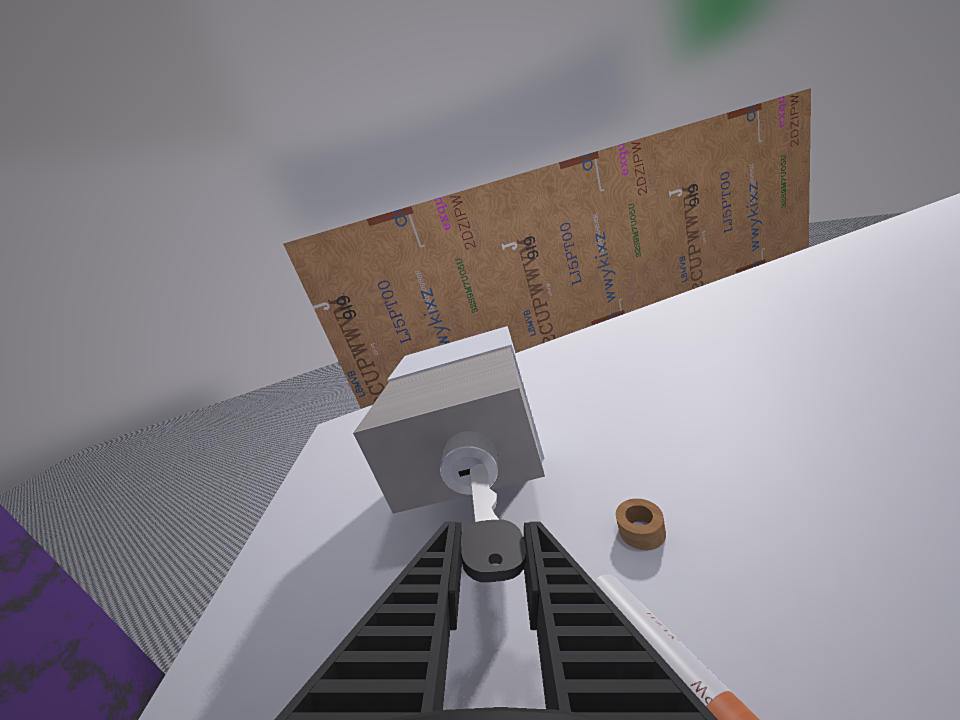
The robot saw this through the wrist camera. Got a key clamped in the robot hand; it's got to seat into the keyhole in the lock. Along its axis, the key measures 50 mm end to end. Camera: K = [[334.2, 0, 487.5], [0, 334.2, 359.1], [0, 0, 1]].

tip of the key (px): (480, 466)
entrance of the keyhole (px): (468, 471)
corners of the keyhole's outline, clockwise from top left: (457, 471), (478, 466), (480, 471), (459, 476)
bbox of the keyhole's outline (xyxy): [457, 466, 480, 476]
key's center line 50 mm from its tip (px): (497, 575)
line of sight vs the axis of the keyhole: 38°
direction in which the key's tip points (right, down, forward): [-0.12, -0.28, 0.95]
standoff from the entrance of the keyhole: 2.0 mm
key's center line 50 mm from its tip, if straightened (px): (475, 583)
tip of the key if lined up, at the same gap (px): (468, 474)
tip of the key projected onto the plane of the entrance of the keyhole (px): (480, 463)
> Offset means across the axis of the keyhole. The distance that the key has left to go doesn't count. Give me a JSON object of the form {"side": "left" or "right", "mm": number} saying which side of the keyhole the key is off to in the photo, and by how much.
{"side": "right", "mm": 4.5}
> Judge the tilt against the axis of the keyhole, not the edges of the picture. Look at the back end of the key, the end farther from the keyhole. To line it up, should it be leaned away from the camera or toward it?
Away
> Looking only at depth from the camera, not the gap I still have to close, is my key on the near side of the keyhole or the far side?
It's on the near side.
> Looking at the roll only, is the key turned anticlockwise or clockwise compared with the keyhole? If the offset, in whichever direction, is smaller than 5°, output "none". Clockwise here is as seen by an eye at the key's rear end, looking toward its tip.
clockwise
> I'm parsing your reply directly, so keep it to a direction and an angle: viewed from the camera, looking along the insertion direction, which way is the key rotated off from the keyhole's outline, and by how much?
clockwise 17°
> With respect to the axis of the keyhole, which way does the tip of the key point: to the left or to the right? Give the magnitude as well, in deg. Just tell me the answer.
left, 6°
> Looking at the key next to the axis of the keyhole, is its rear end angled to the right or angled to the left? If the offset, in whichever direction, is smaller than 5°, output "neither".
right
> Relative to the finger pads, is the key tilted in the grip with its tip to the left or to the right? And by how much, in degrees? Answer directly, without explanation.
left, 7°
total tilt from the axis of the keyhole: 7°
